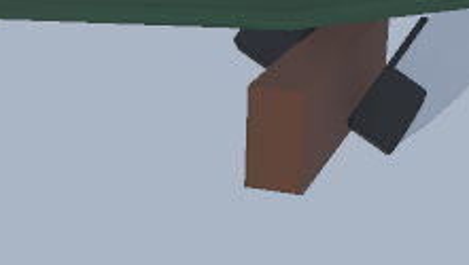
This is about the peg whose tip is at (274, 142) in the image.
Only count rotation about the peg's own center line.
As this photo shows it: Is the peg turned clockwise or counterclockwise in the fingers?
counterclockwise
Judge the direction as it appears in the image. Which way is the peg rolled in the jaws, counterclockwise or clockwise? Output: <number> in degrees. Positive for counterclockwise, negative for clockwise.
29
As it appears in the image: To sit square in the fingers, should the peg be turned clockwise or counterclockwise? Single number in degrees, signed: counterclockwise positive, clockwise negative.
-29
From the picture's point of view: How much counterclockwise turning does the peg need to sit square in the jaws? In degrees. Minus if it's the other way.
-29
